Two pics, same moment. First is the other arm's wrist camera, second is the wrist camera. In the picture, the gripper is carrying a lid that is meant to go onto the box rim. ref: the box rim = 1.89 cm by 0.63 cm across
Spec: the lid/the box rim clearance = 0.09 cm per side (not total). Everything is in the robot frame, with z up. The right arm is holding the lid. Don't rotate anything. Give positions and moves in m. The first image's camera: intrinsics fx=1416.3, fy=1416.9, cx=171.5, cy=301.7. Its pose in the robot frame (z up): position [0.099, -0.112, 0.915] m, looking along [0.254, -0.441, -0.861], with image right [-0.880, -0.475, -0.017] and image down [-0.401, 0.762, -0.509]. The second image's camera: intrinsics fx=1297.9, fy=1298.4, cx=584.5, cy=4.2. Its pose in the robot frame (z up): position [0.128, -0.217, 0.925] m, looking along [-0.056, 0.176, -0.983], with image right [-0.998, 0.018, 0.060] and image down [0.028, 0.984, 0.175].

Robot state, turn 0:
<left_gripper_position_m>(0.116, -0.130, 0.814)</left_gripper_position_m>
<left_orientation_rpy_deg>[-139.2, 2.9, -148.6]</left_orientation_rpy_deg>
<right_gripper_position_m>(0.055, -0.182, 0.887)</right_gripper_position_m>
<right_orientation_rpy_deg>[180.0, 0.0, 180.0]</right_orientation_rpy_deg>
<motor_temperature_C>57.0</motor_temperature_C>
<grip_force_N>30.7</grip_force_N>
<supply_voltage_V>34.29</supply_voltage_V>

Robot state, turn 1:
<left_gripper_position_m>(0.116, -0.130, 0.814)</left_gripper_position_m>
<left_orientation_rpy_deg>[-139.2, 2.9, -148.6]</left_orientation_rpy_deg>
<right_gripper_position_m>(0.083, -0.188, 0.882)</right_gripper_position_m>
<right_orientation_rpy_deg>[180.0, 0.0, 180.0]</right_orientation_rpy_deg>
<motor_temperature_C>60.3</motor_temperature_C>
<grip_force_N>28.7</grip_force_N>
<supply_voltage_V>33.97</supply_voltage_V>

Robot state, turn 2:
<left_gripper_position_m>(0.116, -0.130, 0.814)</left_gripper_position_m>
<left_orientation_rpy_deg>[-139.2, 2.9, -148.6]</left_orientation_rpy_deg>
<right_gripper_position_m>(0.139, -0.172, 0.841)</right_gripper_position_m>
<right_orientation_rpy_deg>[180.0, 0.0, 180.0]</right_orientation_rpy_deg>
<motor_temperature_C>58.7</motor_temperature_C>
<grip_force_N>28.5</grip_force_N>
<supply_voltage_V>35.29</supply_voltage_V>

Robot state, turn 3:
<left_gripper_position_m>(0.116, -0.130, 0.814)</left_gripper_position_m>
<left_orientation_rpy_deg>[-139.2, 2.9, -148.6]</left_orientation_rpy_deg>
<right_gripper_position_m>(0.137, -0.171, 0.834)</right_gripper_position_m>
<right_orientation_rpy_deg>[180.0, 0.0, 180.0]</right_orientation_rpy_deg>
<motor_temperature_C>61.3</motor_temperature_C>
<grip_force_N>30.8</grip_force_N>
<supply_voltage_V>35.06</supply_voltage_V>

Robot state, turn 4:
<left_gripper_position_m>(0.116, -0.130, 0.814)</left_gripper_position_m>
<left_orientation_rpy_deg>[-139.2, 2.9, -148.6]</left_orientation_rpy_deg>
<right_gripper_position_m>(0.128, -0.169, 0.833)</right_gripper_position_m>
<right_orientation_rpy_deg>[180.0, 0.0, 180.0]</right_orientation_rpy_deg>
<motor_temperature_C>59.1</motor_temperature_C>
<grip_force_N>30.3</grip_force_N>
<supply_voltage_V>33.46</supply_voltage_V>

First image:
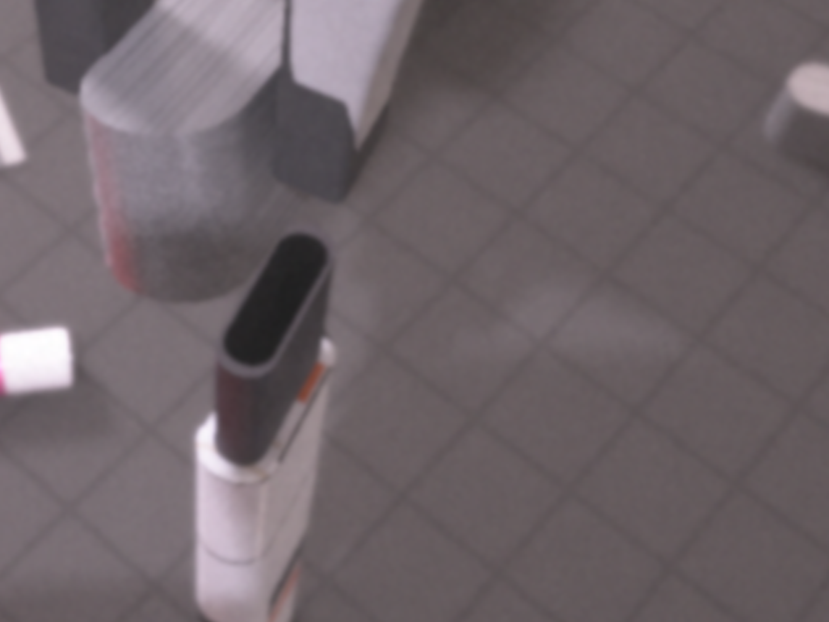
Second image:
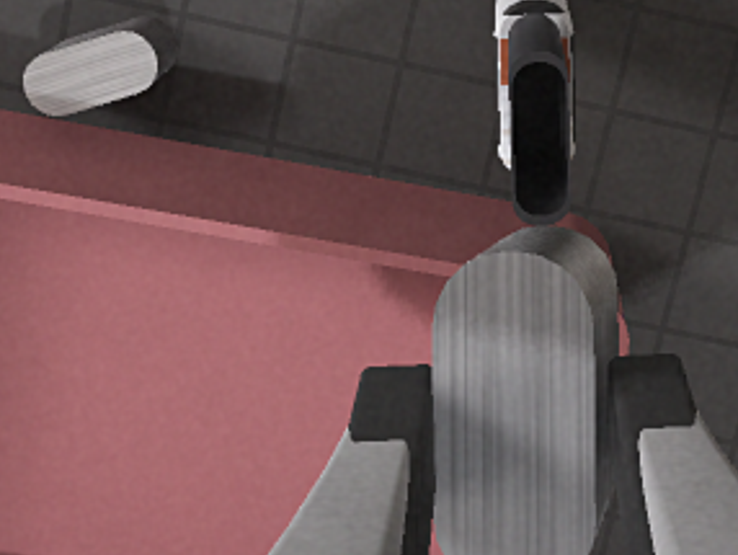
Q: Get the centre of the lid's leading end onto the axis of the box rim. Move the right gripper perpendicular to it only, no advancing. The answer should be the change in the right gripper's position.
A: (0.000, -0.011, 0.000)
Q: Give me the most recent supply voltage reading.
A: 33.46 V
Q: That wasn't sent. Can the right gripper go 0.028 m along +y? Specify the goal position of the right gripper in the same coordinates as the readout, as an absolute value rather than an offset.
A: (0.128, -0.141, 0.833)
